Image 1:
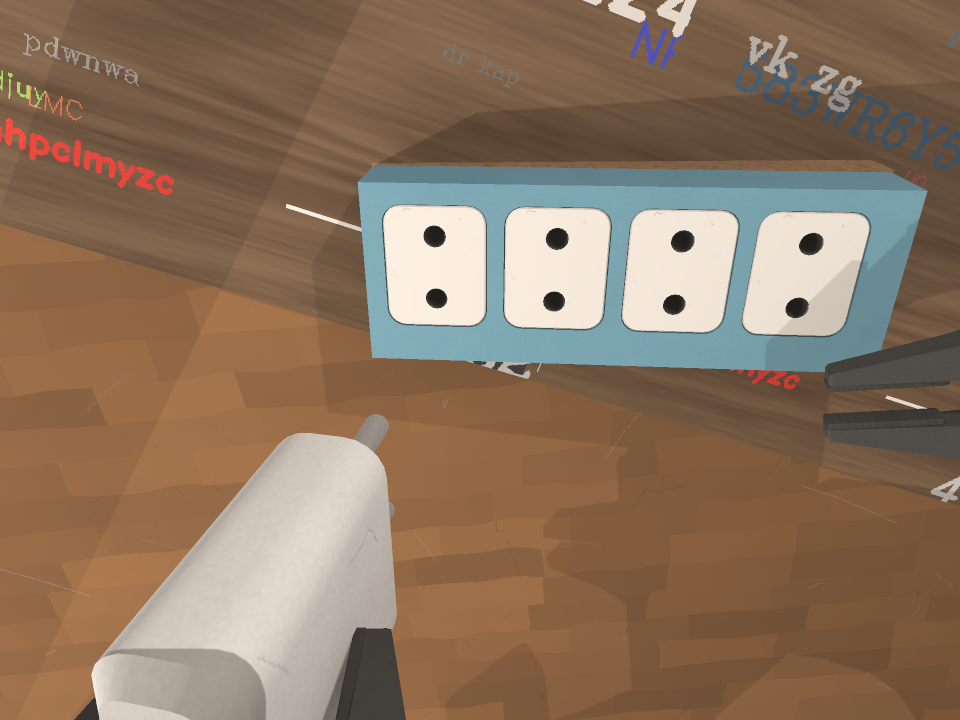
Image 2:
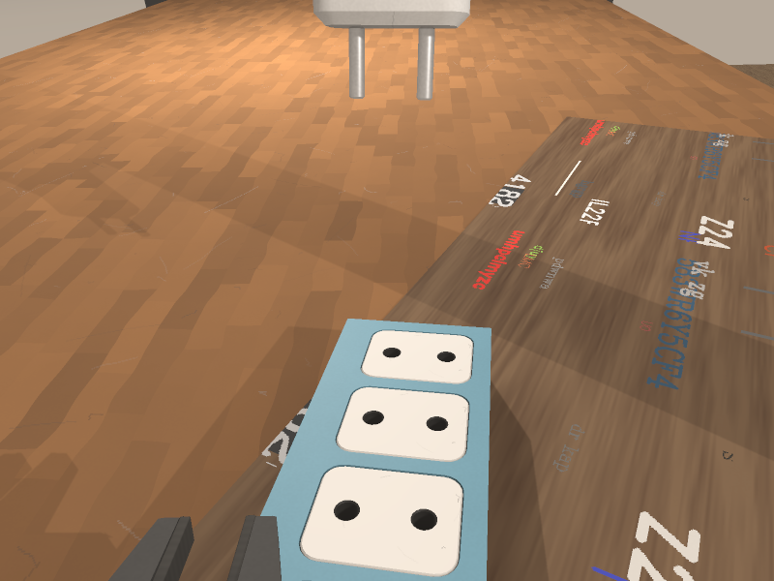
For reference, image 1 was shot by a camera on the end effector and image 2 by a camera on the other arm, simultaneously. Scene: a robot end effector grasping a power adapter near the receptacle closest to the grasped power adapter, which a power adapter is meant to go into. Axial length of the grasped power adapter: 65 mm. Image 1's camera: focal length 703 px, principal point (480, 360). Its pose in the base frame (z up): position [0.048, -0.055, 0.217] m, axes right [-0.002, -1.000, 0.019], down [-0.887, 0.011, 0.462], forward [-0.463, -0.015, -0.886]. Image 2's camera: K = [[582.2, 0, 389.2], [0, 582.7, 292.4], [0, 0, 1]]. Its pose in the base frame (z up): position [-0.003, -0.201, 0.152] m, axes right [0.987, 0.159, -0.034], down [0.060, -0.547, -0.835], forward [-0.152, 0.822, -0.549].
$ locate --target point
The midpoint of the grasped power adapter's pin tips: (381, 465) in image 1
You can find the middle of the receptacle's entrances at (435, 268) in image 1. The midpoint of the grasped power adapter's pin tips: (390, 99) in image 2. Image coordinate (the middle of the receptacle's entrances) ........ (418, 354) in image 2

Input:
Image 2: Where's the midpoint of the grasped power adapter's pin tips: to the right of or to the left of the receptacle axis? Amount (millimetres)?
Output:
8.3 mm left
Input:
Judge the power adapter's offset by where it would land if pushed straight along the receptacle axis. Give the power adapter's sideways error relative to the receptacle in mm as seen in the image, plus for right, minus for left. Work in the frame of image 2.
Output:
-8.3 mm
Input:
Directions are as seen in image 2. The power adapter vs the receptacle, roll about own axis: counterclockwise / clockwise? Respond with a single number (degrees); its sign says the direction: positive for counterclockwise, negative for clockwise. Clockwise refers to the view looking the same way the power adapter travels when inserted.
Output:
0
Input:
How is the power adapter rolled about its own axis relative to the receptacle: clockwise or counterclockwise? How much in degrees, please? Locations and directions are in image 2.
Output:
0 deg
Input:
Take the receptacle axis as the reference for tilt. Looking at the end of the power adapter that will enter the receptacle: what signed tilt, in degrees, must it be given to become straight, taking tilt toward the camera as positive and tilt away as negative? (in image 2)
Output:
-8°
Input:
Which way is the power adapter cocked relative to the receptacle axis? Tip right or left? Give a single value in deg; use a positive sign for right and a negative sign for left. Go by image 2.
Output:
-2
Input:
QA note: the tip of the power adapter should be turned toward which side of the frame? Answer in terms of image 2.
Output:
Right
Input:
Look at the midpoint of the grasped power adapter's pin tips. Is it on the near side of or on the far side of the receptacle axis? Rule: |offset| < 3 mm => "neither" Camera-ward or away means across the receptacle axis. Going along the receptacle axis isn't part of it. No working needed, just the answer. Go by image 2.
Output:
neither
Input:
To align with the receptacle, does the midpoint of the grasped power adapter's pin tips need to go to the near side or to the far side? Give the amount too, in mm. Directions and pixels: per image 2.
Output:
0.6 mm to the near side
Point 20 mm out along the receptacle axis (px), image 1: (425, 294)
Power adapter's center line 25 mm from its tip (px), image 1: (329, 556)
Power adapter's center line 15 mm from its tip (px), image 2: (391, 40)
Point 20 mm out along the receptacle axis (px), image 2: (419, 304)
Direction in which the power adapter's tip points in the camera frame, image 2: [-0.01, 0.94, 0.35]
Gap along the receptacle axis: 85.1 mm
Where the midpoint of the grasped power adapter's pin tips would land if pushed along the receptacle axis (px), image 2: (395, 353)
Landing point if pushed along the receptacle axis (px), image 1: (438, 294)
